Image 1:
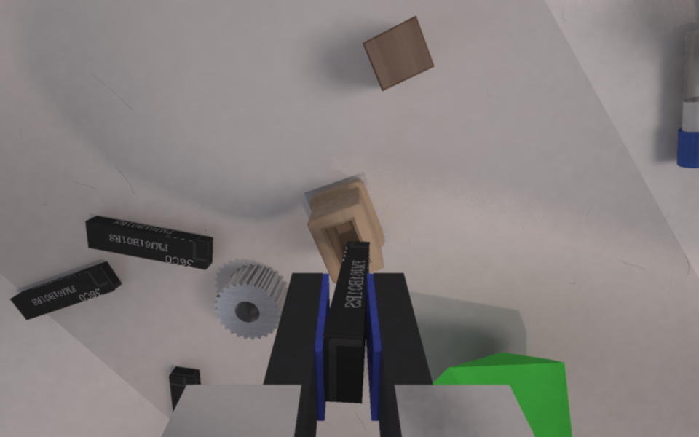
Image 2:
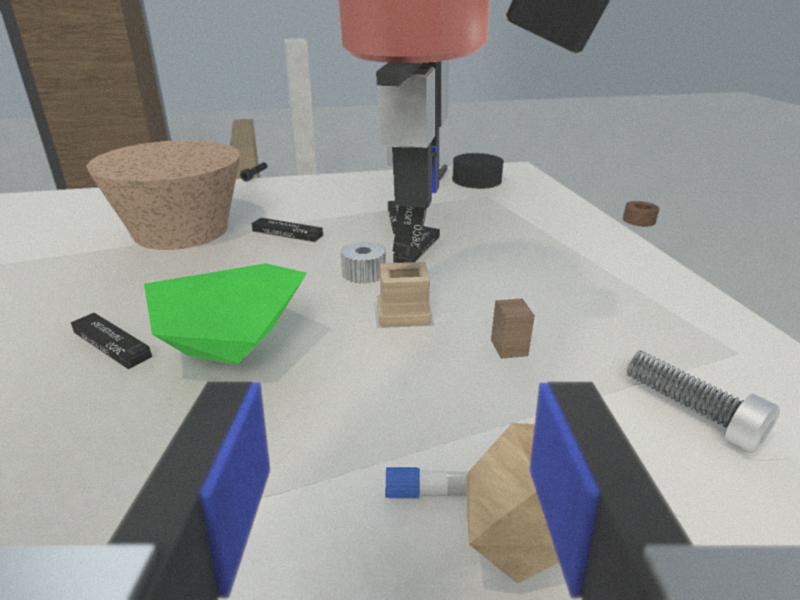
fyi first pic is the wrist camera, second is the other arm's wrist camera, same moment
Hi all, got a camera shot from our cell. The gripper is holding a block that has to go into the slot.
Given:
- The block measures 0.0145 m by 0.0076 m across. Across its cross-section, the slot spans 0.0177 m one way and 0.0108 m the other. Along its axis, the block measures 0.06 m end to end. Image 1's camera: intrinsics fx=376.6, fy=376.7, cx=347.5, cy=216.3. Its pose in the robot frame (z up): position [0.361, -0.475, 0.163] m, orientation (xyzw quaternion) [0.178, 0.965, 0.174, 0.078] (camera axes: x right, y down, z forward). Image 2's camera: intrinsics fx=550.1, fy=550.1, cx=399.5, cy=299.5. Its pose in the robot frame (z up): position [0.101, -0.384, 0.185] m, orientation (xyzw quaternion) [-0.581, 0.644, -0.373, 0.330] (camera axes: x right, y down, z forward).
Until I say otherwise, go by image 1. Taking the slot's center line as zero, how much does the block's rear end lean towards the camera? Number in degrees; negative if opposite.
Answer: 6
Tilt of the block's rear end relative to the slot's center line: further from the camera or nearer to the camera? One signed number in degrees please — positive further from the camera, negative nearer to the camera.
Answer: -6
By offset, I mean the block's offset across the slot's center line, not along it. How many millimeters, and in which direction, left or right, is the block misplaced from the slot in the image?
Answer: 5 mm, right
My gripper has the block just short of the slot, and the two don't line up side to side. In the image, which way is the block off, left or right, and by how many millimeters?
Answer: Right, 5 mm
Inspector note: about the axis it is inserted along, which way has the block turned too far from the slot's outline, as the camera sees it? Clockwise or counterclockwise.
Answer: clockwise
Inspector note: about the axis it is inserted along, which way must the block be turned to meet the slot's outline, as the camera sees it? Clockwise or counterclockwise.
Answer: counterclockwise
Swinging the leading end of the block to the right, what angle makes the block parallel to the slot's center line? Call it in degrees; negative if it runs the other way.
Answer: -3
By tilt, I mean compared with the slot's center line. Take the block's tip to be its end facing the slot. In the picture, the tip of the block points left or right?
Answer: right
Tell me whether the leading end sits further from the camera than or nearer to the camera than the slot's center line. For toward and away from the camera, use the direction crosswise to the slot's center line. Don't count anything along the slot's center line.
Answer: nearer
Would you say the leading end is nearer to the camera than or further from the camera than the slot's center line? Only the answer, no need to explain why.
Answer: nearer
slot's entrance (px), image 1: (346, 245)
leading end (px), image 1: (358, 261)
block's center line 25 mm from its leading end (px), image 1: (353, 292)
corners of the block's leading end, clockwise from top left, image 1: (347, 240), (369, 241), (368, 281), (347, 280)
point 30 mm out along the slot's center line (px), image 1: (343, 285)
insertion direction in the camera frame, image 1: [0.02, -0.34, 0.94]
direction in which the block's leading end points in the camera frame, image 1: [0.08, -0.23, 0.97]
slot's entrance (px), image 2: (404, 271)
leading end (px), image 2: (405, 252)
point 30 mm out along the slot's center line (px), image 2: (405, 227)
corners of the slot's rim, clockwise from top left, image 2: (389, 267), (417, 266), (420, 275), (390, 276)
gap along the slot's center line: 16 mm
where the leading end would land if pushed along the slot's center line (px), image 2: (405, 275)
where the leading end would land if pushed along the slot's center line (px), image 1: (358, 242)
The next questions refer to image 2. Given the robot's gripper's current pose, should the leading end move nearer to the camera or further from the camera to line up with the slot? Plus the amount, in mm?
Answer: 5 mm further
